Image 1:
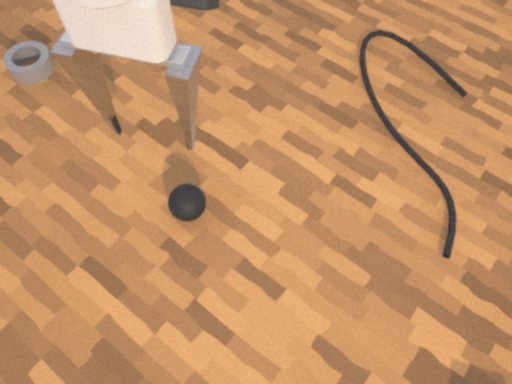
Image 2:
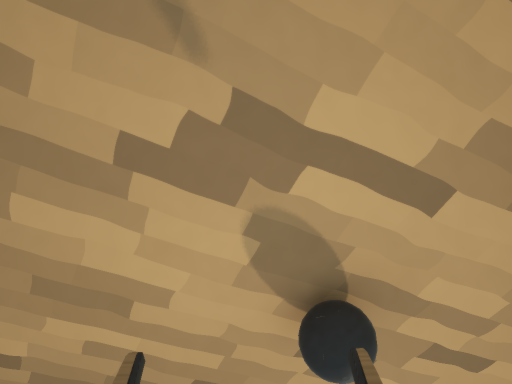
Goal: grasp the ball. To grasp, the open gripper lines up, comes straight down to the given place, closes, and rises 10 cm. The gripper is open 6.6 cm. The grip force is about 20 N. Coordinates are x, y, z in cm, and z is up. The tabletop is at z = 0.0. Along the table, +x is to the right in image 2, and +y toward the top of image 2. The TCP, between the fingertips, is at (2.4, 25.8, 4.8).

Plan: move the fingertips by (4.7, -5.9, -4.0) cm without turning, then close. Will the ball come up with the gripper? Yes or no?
No

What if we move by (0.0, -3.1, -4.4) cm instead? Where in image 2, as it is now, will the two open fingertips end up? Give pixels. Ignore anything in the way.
(178, 304) and (316, 302)

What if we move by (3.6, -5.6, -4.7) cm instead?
(254, 329) and (379, 327)

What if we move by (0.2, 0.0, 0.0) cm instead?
(150, 355) and (354, 351)
